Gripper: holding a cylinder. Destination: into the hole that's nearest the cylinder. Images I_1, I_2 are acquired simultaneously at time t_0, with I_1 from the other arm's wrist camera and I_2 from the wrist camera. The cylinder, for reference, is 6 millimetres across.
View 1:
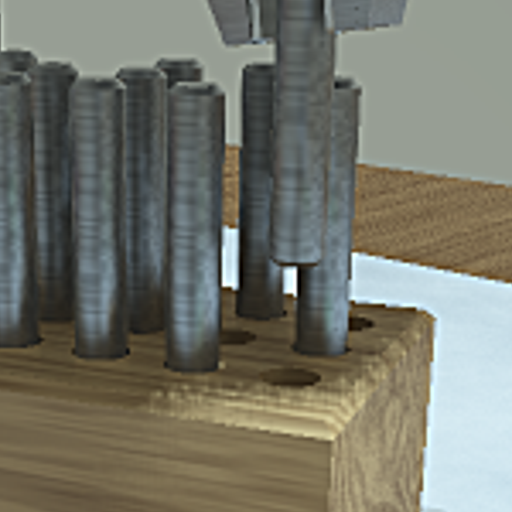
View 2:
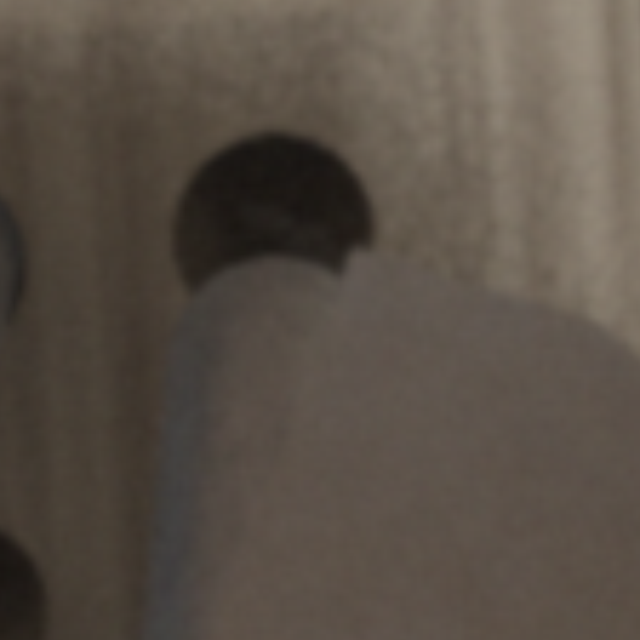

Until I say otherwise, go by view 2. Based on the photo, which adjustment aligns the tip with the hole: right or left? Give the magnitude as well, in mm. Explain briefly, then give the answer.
Tip at (273, 355), hole at (273, 234)
Gap along the axis ≈ 12.6 mm
Pushed straight in, it lands at (270, 230)
Its miss has a component of 2.9 px left
Scale that way ≈ 30.84 px/mm
Offset = 2.9 / 30.84 = 0.1 mm
Answer: right, 0.1 mm

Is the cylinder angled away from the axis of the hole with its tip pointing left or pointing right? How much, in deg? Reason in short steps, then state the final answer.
Tip at (273, 355)
10 mm back along its center line: (275, 482)
If it were straight, that would be at (275, 483)
The difference has a component of 0.3 px left
At about 39.55 px/mm, that's 0.3 / 39.55 = 0.0 mm
Its rear end leans asin(0.0 / 10) = 0° that way
Answer: 0 degrees

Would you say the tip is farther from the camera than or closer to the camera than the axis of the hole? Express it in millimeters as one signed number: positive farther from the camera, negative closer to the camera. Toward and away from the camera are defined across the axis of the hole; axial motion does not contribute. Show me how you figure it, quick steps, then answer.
View 2: tip at (273, 355), hole at (273, 234)
View 1: tip at (296, 263), hole at (290, 377)
Let g be the gap along the axis, d the offset away from view 2's camera, and s the offset to the right in view 2
s ≈ -0.1 mm
In view 2 it looks 3.3 mm out along the axis: 0.27 g + 0.96 d = 3.3
In view 1 it looks 11.9 mm out along the axis: 0.95 g + 0.11 d - 0.3 s = 11.9
Solving: g = 12.5 mm, d = -0.1 mm
Answer: -0.1

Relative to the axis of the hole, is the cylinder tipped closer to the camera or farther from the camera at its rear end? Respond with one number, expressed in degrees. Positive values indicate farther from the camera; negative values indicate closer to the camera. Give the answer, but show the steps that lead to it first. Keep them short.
If it were straight, the cylinder would be seen about 18° from end-on
It's seen about 18° from end-on
Its rear end leans 18 - 18 = 0°
Answer: 0
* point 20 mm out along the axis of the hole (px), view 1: (297, 192)
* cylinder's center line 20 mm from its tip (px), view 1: (304, 66)
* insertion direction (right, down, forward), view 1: [0.00, 0.93, 0.36]
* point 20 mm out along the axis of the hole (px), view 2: (278, 453)
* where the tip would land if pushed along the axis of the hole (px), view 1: (291, 377)

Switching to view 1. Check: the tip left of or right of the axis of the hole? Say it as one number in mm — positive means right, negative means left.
0.2

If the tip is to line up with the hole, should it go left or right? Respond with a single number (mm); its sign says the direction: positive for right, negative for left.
-0.2
